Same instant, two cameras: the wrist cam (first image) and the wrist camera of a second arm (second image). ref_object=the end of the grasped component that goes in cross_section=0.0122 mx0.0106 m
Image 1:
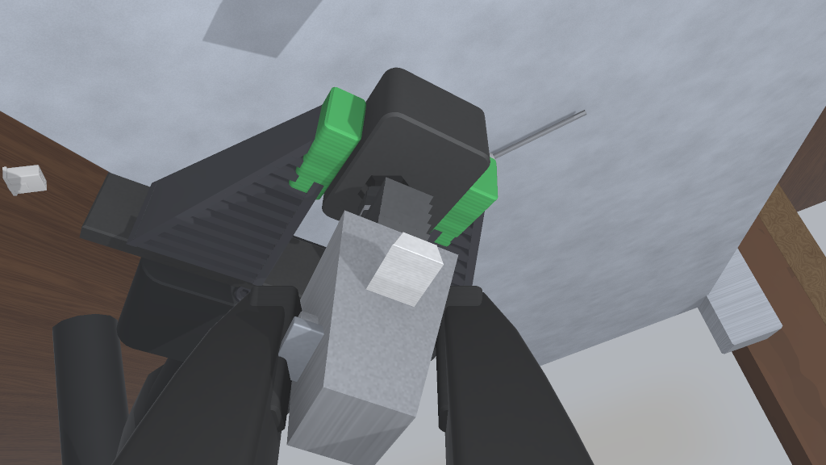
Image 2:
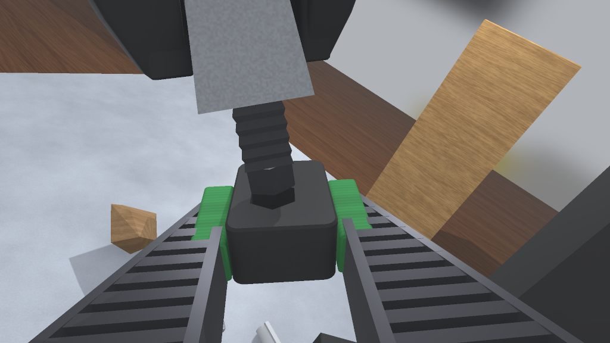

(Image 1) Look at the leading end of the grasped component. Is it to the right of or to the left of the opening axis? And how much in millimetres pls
0.1 mm right
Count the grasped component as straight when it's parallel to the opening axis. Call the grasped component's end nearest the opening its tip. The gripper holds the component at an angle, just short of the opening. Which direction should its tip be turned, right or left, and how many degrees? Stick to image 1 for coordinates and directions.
Left, 4.2 degrees
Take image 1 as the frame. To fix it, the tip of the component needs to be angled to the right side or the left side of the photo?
It needs to be angled to the left side.
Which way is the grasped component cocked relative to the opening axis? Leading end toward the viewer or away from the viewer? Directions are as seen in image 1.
Away
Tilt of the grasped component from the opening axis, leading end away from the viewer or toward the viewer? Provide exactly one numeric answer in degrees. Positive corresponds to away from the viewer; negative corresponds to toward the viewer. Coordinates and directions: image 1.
6.3
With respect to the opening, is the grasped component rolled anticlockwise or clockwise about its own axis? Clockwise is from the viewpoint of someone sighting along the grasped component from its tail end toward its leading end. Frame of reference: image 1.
Anticlockwise
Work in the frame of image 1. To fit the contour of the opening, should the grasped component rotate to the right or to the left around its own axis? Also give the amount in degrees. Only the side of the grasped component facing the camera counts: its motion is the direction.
6.2° right
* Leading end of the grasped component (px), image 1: (386, 204)
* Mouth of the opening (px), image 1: (386, 194)
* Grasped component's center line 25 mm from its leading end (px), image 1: (372, 289)
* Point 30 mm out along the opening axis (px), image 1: (381, 307)
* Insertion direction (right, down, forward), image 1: [0.01, -0.74, 0.68]
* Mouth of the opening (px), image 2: (272, 195)
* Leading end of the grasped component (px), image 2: (272, 184)
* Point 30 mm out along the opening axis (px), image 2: (265, 73)
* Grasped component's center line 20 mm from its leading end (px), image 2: (257, 104)
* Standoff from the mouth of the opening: 3.1 mm
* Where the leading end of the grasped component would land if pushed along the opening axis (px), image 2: (273, 195)
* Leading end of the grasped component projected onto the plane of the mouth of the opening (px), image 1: (387, 194)
